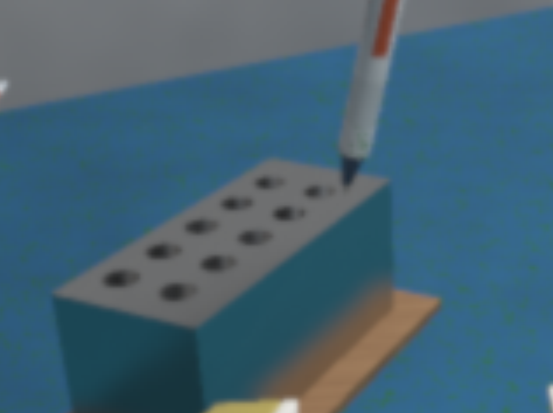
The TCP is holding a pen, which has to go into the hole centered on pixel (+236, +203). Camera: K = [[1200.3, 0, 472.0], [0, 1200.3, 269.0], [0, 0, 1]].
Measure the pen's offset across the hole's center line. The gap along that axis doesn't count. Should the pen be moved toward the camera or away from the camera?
away from the camera

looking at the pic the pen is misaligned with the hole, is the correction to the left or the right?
to the left

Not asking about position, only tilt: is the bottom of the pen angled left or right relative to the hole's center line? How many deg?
Left, 12 deg

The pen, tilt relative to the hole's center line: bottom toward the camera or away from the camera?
Away
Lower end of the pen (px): (344, 194)
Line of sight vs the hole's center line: 67 deg
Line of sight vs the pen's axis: 59 deg
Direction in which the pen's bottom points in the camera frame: [-0.24, 0.80, 0.55]
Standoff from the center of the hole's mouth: 6.5 mm
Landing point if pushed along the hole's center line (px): (345, 217)
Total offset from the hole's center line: 30.7 mm
